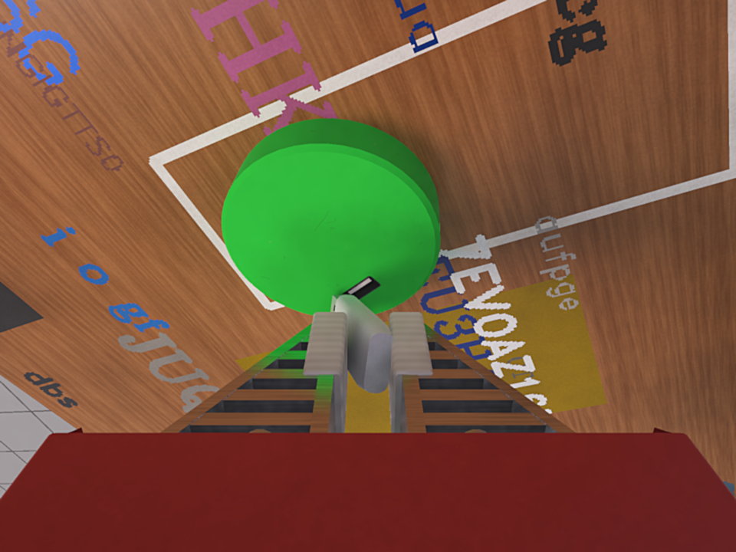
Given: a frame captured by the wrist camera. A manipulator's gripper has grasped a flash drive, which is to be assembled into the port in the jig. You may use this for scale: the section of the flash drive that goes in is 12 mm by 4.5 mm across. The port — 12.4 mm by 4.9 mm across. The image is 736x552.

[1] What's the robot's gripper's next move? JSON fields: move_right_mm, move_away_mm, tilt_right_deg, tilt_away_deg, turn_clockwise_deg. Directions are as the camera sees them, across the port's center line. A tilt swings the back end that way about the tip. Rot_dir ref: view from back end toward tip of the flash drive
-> {"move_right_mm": 6.9, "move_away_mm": -8.0, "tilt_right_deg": -14, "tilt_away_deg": 35, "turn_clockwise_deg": 35}
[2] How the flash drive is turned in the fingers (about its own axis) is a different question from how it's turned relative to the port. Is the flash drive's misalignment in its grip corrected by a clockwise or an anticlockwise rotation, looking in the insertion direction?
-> Anticlockwise
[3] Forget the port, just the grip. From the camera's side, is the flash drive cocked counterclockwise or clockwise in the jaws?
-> clockwise
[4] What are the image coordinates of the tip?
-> (336, 312)
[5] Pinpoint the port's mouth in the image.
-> (361, 289)
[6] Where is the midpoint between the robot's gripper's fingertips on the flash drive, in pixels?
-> (368, 345)
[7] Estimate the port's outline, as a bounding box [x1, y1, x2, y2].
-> [342, 276, 380, 302]
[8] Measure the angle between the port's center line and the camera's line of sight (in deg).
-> 44 degrees
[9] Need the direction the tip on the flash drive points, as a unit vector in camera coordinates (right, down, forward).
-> [-0.25, -0.16, 0.95]
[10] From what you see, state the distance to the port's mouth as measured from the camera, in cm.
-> 17.0 cm
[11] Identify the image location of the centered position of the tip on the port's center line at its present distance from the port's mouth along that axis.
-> (360, 298)
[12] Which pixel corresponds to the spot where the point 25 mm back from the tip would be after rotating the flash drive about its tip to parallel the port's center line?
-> (326, 373)
